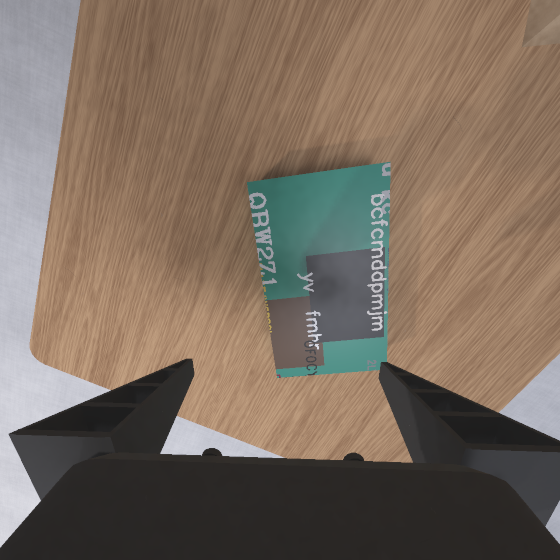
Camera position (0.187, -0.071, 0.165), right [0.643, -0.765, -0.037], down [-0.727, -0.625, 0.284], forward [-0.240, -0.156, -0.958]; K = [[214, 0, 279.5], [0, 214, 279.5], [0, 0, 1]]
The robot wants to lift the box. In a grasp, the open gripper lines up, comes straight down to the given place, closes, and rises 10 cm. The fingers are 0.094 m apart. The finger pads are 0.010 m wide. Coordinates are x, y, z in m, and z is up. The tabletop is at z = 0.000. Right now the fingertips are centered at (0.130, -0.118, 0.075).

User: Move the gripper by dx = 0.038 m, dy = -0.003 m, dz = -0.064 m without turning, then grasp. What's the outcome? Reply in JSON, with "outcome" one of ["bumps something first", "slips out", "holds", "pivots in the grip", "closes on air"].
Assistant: {"outcome": "holds"}

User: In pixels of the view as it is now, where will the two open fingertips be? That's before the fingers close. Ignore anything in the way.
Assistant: (260, 281) and (385, 281)
